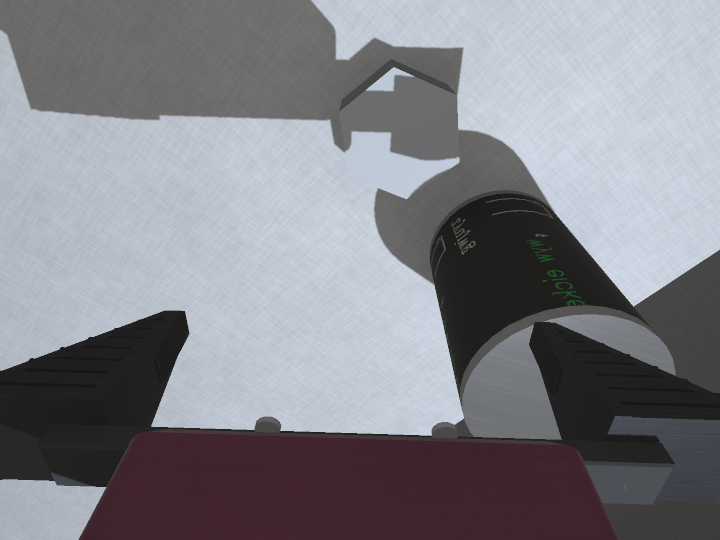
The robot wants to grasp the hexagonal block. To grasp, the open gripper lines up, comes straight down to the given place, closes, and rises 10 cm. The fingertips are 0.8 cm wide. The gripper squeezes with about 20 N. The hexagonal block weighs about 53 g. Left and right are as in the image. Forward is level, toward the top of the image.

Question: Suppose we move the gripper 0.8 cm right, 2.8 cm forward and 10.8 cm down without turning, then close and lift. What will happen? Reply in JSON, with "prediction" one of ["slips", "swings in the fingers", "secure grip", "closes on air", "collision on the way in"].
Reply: {"prediction": "secure grip"}

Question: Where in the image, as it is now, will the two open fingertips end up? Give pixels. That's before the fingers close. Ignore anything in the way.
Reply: [270, 132] and [490, 139]

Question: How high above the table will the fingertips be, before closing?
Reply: 1.4 cm
